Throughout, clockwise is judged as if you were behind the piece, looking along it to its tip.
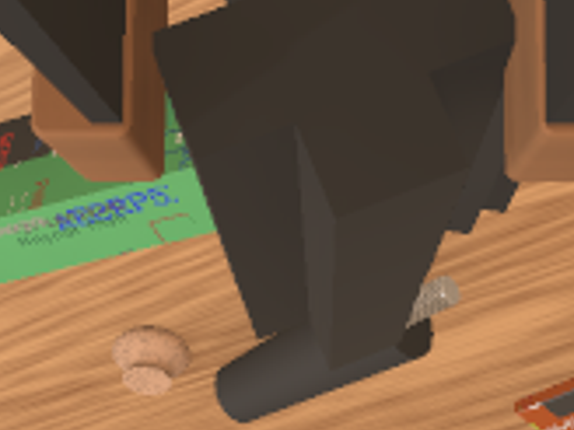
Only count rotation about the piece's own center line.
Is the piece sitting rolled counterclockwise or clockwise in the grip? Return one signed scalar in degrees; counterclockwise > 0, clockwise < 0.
22
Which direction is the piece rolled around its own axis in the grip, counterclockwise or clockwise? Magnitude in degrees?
Counterclockwise, 22 deg
